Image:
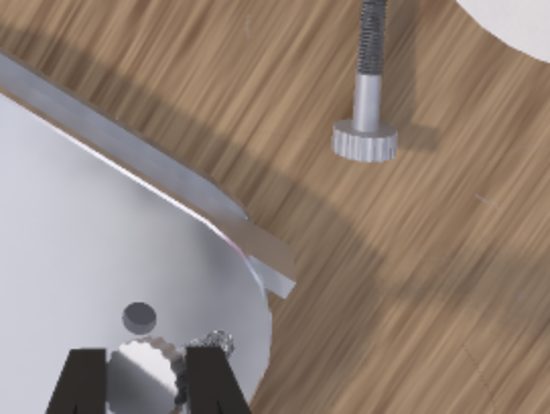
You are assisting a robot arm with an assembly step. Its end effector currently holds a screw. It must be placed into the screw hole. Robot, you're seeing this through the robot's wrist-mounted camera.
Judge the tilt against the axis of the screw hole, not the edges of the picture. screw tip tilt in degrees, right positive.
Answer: 23
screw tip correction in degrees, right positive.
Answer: -23
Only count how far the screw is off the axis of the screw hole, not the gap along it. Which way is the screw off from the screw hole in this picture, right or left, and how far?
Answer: Right, 11.8 mm
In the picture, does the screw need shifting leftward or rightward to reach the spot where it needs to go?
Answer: It needs shifting leftward.
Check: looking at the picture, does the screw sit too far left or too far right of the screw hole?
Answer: Too far right
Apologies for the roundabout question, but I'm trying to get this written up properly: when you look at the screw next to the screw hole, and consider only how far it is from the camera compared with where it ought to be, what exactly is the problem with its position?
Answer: It's too close to the camera
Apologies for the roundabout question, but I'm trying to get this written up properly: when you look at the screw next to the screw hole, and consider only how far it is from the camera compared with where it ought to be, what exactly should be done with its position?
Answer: Move it farther from the camera
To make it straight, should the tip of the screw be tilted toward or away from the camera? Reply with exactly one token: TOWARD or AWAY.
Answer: TOWARD
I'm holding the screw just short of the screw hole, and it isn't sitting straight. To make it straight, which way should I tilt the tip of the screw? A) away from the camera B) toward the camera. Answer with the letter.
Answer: B
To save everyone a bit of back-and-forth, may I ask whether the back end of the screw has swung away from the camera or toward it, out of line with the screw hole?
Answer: Toward
